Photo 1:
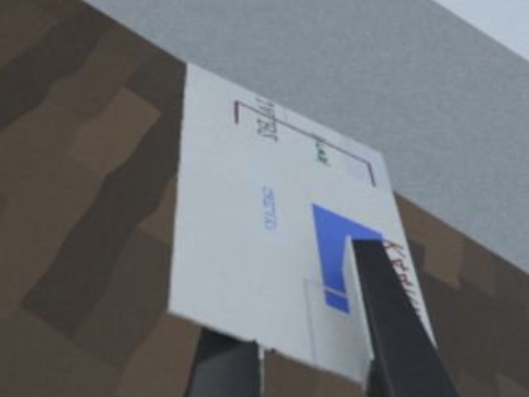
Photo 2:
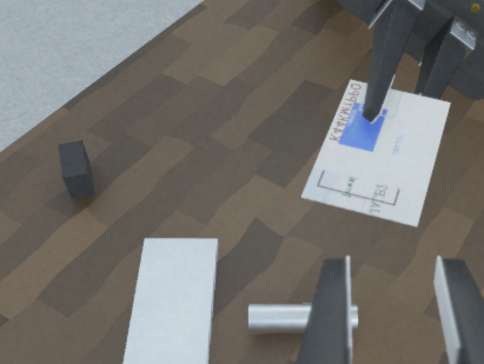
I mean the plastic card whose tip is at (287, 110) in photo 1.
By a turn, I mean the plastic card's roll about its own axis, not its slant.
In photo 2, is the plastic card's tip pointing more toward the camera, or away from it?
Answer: Toward
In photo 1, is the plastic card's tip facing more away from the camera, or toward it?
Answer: Away
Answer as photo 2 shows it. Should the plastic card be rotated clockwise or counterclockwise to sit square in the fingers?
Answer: Clockwise
